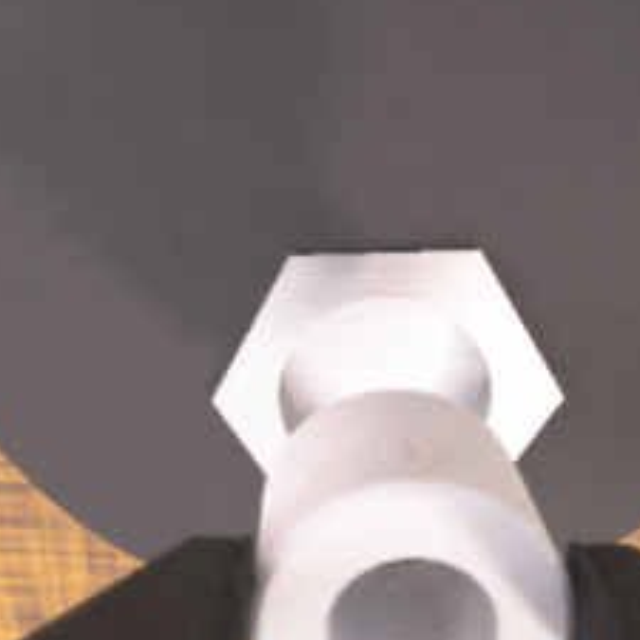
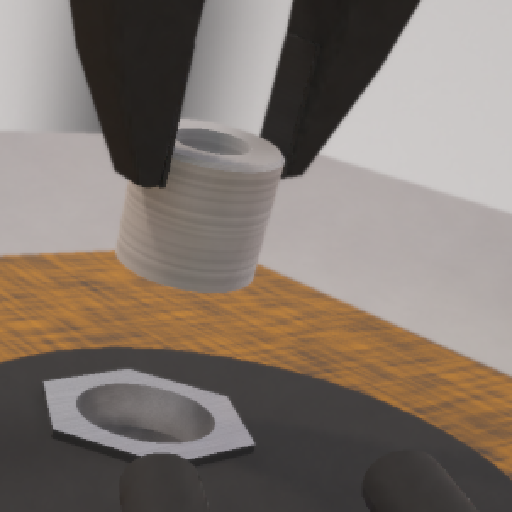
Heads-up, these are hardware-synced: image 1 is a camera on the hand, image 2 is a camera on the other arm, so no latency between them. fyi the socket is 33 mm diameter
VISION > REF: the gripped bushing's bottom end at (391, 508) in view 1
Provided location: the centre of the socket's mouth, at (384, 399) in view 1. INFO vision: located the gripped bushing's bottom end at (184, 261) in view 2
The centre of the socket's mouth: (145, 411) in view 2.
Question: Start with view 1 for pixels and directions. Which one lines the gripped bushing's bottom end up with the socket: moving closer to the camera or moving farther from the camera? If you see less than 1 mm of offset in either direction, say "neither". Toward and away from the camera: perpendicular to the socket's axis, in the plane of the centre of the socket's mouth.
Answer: Farther
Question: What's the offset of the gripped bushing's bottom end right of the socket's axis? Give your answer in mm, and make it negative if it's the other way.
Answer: 0.6
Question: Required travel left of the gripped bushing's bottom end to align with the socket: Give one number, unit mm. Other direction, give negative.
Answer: 0.6
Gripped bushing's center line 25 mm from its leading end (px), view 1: (410, 626)
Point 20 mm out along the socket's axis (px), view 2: (159, 331)
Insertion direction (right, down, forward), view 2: [-0.13, 0.90, 0.43]
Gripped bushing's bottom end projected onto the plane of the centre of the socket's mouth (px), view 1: (387, 373)
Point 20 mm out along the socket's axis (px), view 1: (385, 465)
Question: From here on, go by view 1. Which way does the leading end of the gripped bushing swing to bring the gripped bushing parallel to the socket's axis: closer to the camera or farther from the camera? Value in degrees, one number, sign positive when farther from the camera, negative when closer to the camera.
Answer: -7
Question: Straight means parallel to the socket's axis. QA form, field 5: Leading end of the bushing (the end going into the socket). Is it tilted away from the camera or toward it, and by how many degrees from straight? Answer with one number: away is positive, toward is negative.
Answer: 7°
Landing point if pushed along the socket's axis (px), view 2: (155, 419)
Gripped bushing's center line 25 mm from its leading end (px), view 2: (210, 147)
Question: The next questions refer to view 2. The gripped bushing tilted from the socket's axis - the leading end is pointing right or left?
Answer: Left
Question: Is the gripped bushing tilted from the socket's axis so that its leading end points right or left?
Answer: Left
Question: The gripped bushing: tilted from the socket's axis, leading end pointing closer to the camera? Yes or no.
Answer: No
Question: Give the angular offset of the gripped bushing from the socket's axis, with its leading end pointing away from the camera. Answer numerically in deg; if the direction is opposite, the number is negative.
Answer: 7
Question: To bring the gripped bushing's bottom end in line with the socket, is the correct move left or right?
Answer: Left
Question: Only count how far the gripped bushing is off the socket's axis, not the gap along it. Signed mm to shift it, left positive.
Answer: 2.6 mm
